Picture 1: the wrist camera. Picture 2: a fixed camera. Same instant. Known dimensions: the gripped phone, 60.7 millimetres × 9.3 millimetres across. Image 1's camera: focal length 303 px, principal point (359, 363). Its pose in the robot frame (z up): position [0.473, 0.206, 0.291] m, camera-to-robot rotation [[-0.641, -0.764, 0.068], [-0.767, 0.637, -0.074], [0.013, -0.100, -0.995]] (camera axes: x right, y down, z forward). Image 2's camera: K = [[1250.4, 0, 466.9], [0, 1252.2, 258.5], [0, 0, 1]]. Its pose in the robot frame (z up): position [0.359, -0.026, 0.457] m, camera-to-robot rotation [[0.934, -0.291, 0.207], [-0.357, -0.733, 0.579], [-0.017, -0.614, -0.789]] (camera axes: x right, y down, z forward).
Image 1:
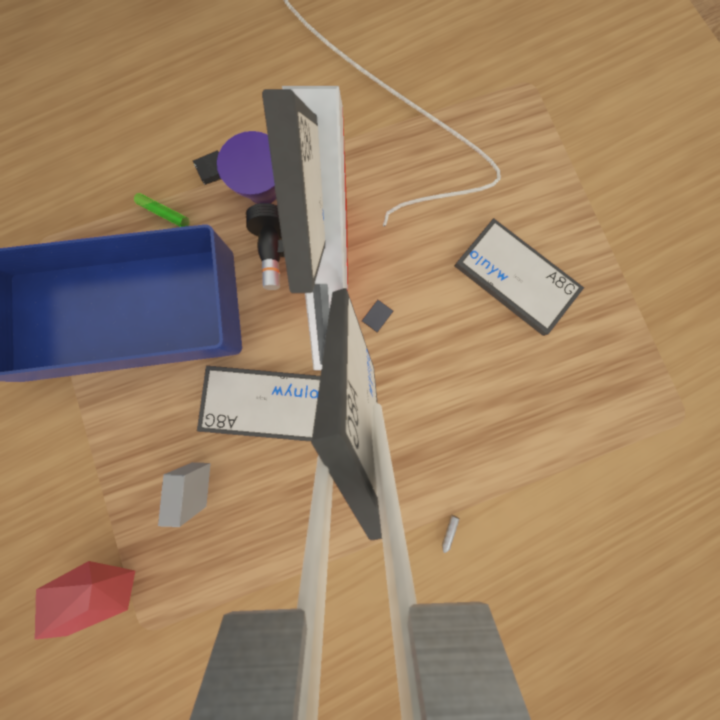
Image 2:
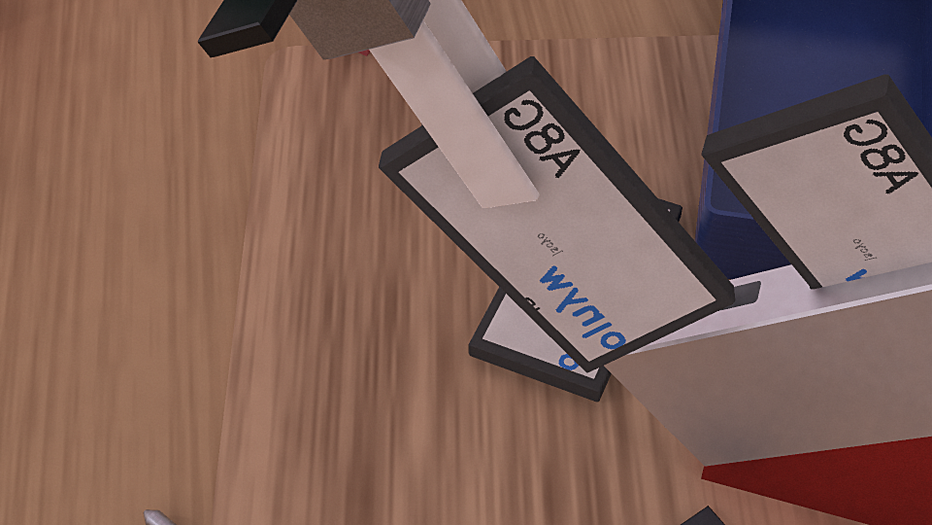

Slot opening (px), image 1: (323, 327)
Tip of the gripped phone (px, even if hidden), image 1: (354, 333)
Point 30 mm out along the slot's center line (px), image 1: (319, 351)
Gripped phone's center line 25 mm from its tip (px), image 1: (355, 354)
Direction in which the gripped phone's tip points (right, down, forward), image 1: [-0.02, -0.57, 0.82]
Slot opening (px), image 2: (685, 308)
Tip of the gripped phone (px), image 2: (658, 330)
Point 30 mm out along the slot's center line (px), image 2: (638, 256)
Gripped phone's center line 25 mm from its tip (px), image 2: (616, 286)
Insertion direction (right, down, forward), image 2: [0.63, 0.62, 0.47]
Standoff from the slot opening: 13.3 mm
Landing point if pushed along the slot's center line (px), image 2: (679, 353)
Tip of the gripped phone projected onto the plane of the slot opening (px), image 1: (354, 323)
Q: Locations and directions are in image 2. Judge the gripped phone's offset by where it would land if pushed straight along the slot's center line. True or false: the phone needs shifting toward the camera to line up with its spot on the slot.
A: False
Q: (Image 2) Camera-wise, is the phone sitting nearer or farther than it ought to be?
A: nearer
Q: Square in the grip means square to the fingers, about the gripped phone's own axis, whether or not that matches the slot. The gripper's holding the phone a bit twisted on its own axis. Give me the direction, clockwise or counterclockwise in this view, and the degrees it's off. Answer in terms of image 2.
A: Counterclockwise, 17°
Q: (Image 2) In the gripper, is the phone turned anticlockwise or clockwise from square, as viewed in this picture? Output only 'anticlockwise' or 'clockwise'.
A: anticlockwise
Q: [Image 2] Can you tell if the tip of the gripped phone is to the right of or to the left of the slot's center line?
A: Left
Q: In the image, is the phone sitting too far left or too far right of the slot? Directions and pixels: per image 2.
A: Left
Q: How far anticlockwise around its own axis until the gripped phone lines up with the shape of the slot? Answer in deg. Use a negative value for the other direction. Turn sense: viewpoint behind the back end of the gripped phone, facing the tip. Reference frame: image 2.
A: -17
